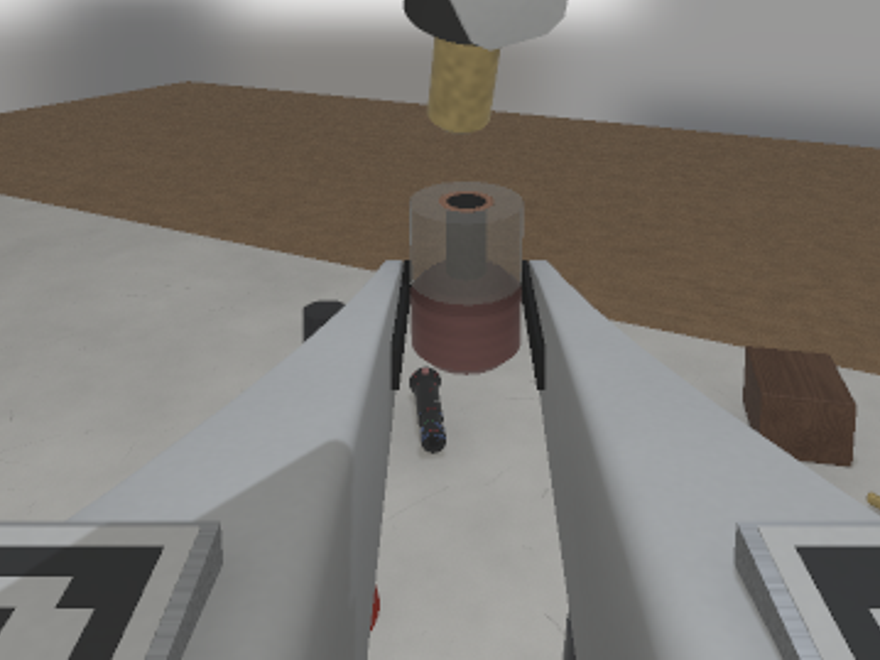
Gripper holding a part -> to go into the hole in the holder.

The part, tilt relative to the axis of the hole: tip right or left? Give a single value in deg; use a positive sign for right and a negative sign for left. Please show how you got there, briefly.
Tip at [457, 120]
10 mm back along its center line: [470, 21]
If it were straight, that would be at [457, 6]
The difference has a component of 12.4 px right
At about 12.14 px/mm, that's 12.4 / 12.14 = 1.0 mm
Its tail end leans asin(1.0 / 10) = 6° that way, so its tip points left
Final answer: -6

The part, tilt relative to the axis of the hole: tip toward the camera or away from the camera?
away

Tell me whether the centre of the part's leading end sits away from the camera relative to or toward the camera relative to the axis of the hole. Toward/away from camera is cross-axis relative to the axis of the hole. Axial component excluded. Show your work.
Tip at [457, 120], hole at [466, 201]
Gap along the axis ≈ 24.3 mm
Pushed straight in, it lands at [458, 371]
Its miss has a component of 161.7 px toward the camera
Scale that way ≈ 3.78 px/mm
Offset = 161.7 / 3.78 = 42.8 mm
Final answer: toward

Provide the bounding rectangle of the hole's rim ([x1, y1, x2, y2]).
[446, 194, 486, 208]

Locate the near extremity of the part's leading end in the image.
[456, 134]

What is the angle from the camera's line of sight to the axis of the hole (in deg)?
69°

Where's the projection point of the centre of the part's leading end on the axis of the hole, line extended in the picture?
[466, 36]
